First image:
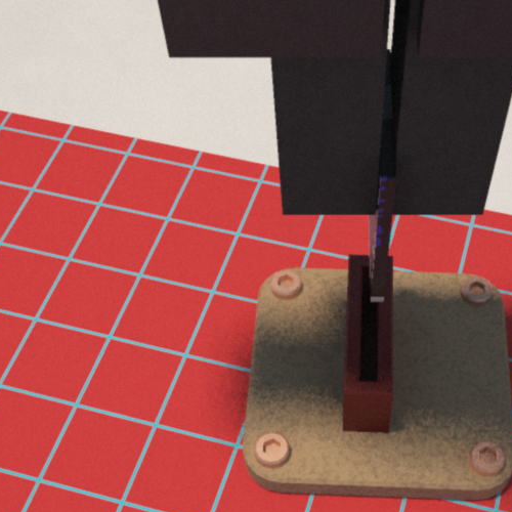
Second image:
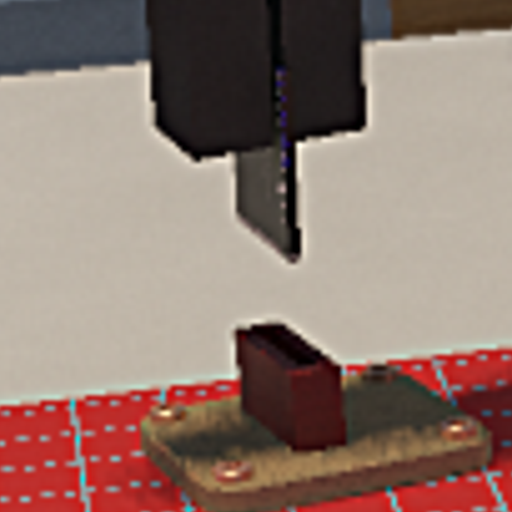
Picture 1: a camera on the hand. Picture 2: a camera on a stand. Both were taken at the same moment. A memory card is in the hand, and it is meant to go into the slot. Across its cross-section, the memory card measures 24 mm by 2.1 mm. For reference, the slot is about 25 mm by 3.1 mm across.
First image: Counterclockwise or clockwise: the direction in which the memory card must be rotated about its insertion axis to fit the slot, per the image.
clockwise

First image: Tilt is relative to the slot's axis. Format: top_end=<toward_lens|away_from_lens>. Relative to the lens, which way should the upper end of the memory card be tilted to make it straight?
top_end=away_from_lens

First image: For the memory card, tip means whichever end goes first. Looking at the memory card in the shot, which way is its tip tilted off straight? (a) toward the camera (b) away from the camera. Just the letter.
b

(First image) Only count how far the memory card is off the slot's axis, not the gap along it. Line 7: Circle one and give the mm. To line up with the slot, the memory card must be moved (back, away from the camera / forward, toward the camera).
Forward, toward the camera, 5 mm
